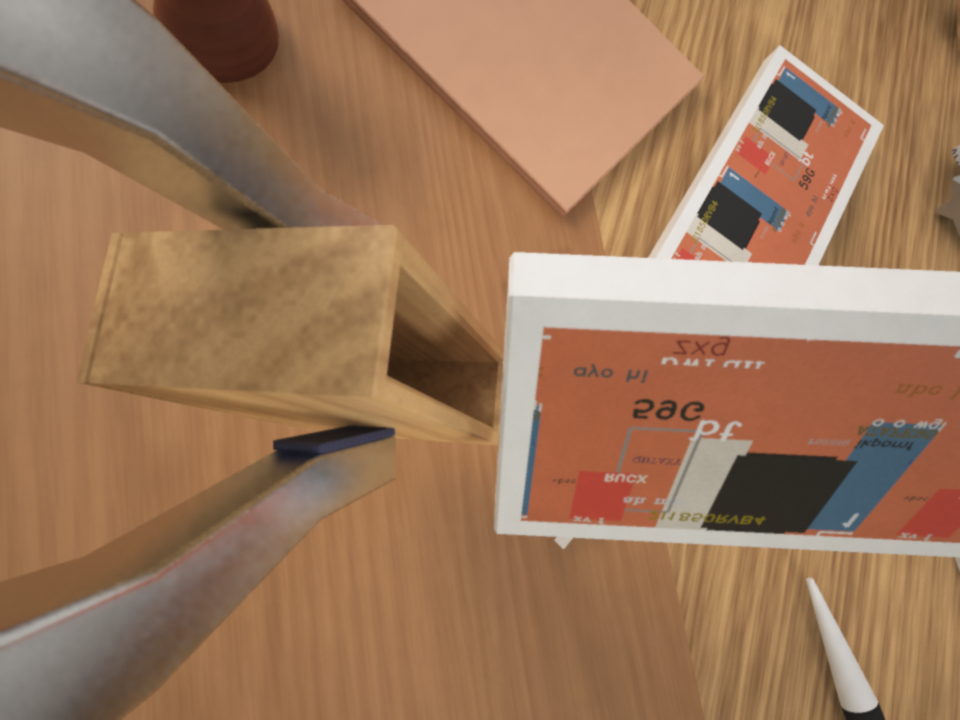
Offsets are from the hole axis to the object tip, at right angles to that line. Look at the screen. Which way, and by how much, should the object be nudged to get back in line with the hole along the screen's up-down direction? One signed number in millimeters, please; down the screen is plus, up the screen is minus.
-8 mm
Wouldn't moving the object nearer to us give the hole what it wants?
No
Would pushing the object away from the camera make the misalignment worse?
No
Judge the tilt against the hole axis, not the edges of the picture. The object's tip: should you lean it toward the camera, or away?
away
